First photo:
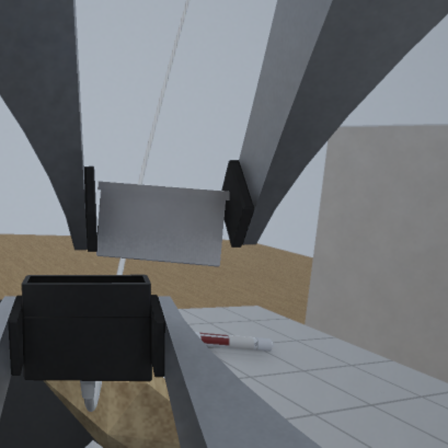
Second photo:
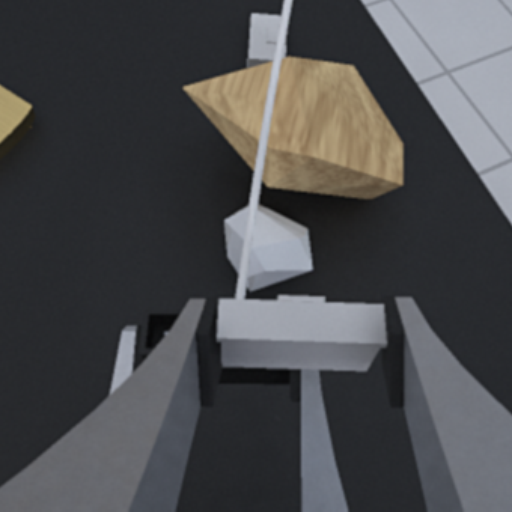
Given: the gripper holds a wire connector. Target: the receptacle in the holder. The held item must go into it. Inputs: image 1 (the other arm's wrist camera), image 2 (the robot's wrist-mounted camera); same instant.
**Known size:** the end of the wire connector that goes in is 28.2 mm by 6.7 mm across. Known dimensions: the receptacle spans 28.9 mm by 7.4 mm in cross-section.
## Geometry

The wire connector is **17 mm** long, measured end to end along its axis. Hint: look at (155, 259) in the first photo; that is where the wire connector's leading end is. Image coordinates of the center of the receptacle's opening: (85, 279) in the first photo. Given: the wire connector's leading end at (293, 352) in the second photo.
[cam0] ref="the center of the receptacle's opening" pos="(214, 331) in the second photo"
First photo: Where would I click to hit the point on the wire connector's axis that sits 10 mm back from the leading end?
(159, 217)
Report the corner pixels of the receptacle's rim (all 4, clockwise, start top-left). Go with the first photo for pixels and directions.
(30, 276), (142, 275), (145, 282), (26, 283)
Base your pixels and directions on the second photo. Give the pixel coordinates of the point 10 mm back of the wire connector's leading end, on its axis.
(298, 334)
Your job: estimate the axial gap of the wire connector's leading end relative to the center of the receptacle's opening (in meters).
0.0062
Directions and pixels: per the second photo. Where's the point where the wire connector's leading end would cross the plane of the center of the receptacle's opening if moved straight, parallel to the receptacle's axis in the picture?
(294, 360)
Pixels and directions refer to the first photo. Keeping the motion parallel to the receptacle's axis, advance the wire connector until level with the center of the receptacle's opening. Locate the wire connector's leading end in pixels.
(155, 284)
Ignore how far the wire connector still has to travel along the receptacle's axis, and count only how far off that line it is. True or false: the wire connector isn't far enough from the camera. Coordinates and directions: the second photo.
True
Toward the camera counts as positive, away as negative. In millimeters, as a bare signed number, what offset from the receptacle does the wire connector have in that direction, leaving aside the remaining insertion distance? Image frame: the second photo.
9.4
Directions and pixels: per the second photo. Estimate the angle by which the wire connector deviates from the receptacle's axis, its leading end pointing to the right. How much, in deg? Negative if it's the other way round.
-6
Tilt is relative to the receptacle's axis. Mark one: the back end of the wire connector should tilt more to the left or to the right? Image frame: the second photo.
left
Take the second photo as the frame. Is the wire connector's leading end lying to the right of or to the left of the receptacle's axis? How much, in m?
0.0149 m right
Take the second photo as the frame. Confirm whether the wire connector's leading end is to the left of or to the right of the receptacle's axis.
right
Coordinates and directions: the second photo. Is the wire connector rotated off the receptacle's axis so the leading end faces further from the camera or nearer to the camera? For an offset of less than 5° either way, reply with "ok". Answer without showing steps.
ok
